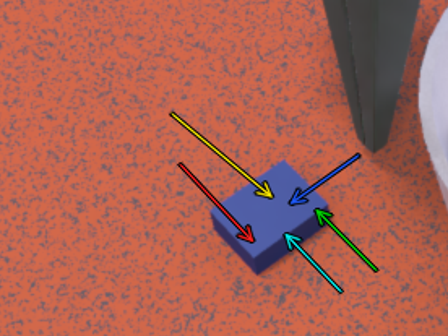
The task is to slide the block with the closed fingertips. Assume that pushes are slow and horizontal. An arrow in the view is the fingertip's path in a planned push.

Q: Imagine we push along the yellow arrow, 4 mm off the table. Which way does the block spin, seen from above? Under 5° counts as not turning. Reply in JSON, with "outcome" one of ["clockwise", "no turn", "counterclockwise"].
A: {"outcome": "clockwise"}
